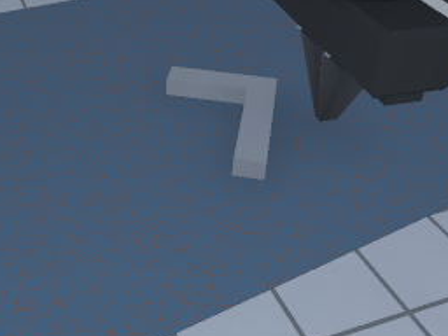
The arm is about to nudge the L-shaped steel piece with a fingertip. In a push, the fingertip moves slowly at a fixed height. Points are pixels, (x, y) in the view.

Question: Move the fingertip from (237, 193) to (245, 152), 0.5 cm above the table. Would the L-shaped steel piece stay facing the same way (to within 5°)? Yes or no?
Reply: Yes
